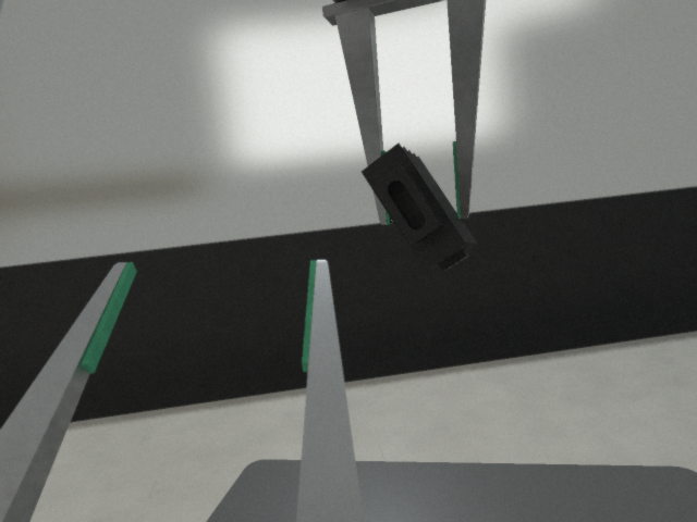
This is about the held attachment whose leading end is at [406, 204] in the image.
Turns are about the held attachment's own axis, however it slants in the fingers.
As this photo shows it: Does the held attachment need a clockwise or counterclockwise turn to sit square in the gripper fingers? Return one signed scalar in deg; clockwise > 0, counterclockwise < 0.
30
